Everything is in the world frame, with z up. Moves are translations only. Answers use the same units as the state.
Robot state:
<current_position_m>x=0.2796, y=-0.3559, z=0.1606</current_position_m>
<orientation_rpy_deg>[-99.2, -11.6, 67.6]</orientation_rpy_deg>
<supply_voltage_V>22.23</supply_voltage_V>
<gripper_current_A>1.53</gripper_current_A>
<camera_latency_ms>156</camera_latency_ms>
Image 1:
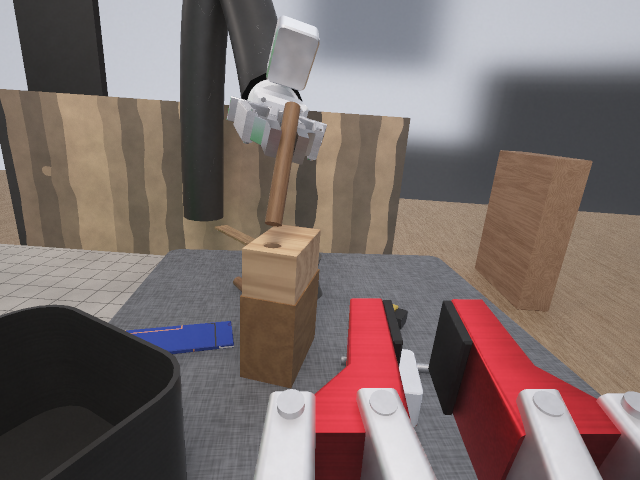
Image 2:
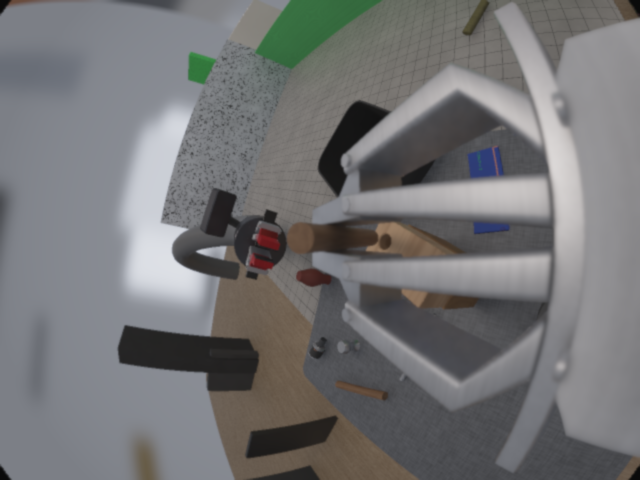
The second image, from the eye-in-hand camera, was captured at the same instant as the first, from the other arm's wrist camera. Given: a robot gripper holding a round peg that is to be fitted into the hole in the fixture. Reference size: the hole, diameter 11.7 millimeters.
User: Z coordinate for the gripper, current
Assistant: 0.1606
